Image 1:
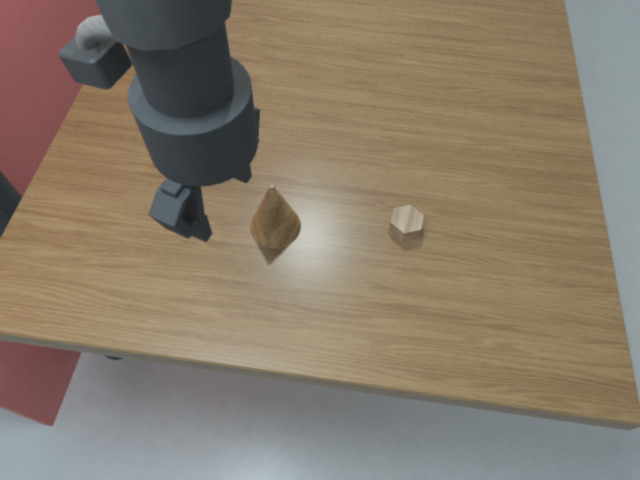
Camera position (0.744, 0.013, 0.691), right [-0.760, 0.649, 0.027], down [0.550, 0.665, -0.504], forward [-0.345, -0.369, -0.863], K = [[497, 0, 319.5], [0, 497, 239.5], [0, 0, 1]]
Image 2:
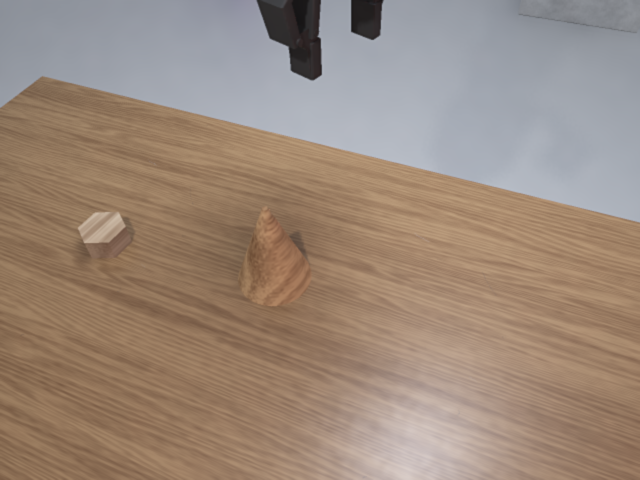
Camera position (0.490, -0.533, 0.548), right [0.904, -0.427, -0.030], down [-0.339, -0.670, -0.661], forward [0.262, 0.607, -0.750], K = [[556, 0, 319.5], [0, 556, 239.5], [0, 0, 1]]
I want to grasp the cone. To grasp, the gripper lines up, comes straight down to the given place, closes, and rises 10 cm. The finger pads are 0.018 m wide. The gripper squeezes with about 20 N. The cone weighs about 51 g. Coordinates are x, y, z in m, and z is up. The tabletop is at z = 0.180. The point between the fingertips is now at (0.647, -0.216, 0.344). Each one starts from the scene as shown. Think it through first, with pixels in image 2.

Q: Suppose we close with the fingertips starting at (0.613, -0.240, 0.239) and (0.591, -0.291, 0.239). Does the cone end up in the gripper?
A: Open fingertips: (313, 197) and (315, 250)
Their height above the table: 0.059 m
Way in: clear.
Between the pads: nothing. They close 0.017 m to the side of it.
Answer: No.

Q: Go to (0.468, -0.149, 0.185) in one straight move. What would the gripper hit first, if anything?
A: Path of the gripper's tip: (337, 52) to (126, 228)
Height above the table: 0.164 m to 0.005 m
After 0.226 m, a finger hits the hexagonal wooden block at (100, 234).
Answer: The hexagonal wooden block

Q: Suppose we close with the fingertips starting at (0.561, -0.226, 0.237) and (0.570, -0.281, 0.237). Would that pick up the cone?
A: Open fingertips: (246, 209) and (284, 252)
Their height above the table: 0.057 m
Way in: clear.
The fingers overlap it by 0.024 m from their tips.
Width at the pads: 0.020 m
Once gripped, the pads press on it about 20° from head-on.
Weight: about 51 g
Center of mass: (272, 259), 0.001 m horizontally from the middle of where it's gripped
The pads can hold that.
Answer: Yes

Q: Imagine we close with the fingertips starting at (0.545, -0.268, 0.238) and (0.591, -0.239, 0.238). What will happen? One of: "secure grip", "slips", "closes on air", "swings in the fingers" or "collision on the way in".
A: Open fingertips: (245, 252) and (288, 206)
Their height above the table: 0.058 m
Way in: clear.
The fingers overlap it by 0.023 m from their tips.
Width at the pads: 0.019 m
Once gripped, the pads press on it about 20° from head-on.
Weight: about 51 g
Center of mass: (272, 259), 0.000 m horizontally from the middle of where it's gripped
The pads can hold that.
Answer: secure grip

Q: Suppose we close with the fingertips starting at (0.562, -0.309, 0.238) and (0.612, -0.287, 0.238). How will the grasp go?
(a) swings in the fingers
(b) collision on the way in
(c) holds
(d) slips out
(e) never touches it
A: Open fingertips: (288, 283) and (338, 237)
Their height above the table: 0.058 m
Way in: clear.
Between the pads: nothing. They close 0.029 m to the side of it.
Answer: e
